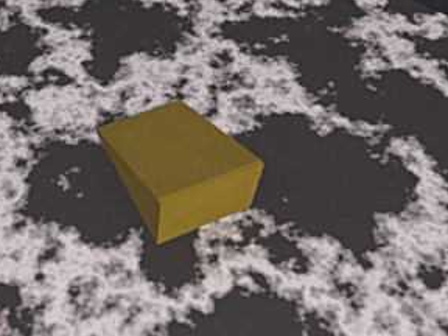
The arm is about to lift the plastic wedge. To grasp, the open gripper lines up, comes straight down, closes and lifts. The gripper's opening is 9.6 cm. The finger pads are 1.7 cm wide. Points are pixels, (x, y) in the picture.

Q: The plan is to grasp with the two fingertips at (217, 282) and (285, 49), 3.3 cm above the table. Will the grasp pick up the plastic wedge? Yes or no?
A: No
